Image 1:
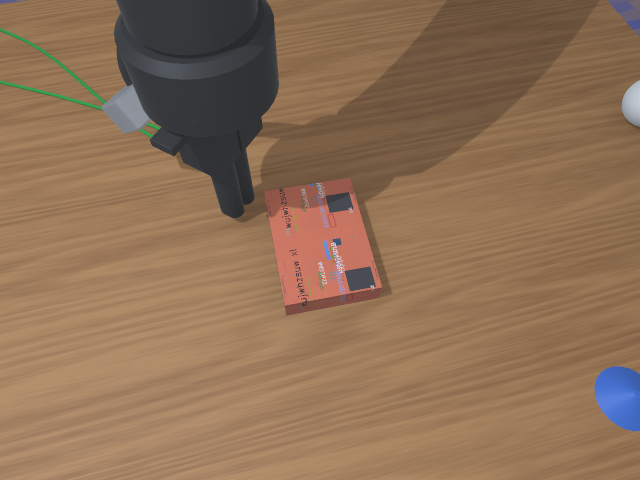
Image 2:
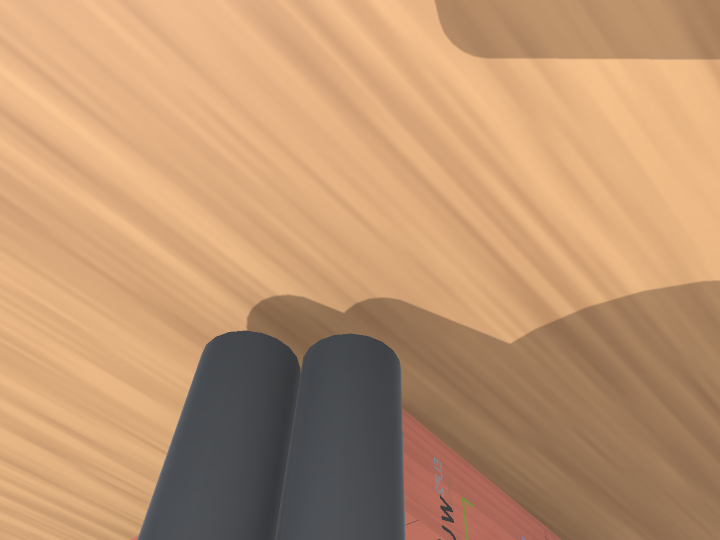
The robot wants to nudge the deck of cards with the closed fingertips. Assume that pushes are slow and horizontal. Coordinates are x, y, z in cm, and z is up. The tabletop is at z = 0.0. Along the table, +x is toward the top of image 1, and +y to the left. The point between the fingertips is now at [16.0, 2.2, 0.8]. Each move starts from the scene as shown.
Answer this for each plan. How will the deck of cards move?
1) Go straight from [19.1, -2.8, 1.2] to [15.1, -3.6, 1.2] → It slides along with almost no turn.
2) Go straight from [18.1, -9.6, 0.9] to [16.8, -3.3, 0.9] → It slides, and turns counterclockwise by about 35° (seen from above).
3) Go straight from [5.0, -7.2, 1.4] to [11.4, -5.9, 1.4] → It slides, and turns counterclockwise by about 20° (seen from above).
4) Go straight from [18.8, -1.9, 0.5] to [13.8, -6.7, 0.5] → It slides, and turns clockwise by about 30° (seen from above).
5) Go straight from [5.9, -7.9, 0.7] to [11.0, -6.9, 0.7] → It slides, and turns counterclockwise by about 25° (seen from above).
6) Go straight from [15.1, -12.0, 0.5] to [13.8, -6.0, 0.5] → It slides, and turns counterclockwise by about 10° (seen from above).
